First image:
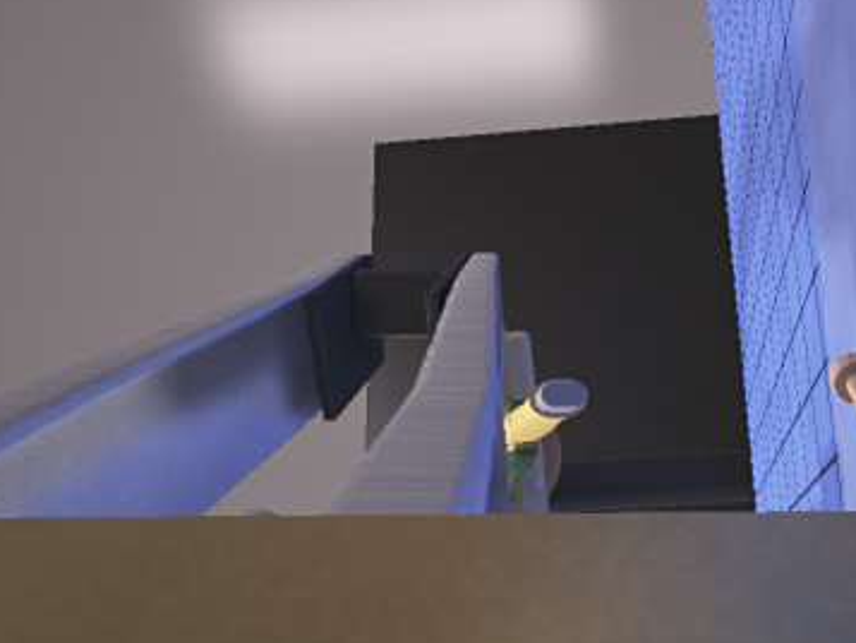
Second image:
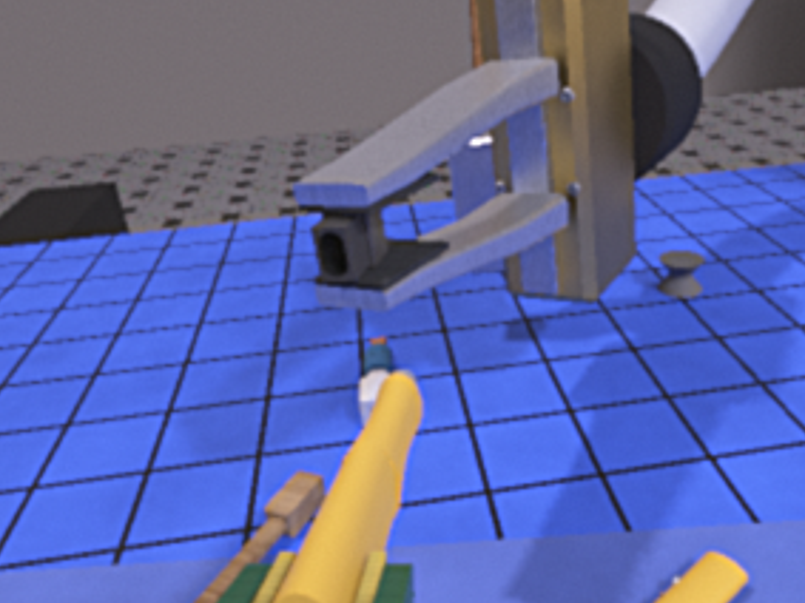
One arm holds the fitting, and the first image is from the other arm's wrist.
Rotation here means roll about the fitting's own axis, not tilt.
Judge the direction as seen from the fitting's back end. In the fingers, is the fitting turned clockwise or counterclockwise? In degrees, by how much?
counterclockwise, 6 degrees
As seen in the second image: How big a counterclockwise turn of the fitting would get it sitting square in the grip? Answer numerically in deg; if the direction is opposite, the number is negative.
-6
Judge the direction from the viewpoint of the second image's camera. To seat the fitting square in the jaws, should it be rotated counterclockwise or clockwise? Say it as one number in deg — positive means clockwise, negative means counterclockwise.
6
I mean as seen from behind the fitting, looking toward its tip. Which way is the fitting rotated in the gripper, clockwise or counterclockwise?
counterclockwise
